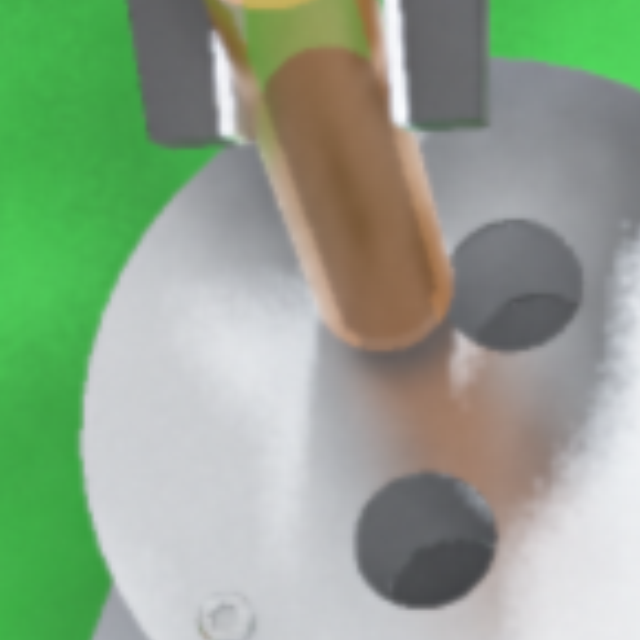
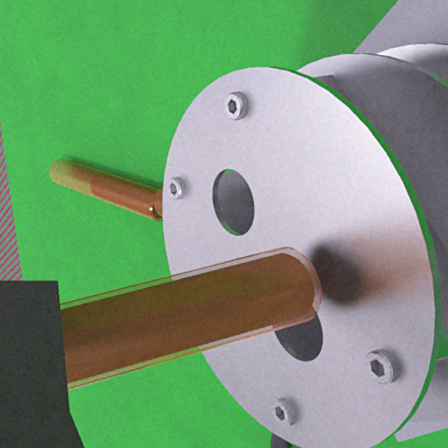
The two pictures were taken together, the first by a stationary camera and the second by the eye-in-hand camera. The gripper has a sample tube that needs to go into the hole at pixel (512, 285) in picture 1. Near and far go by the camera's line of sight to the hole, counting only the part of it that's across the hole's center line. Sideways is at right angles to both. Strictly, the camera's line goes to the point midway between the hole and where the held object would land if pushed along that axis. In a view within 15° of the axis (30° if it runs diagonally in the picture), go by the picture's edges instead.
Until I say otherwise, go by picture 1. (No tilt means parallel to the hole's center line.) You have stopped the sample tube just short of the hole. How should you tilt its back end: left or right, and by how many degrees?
Left, 2.2°
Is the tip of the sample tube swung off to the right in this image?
No.
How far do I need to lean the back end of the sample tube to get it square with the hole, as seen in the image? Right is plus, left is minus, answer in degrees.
-2.2°
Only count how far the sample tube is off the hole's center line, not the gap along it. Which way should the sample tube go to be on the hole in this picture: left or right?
right
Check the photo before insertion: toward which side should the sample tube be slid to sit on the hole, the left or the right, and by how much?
The right, 13.1 mm
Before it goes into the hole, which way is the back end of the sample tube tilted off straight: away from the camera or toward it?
The back end is tilted 2.1° toward the camera.
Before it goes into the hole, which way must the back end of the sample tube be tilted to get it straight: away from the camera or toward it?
The back end must be tilted 2.1° away from the camera.
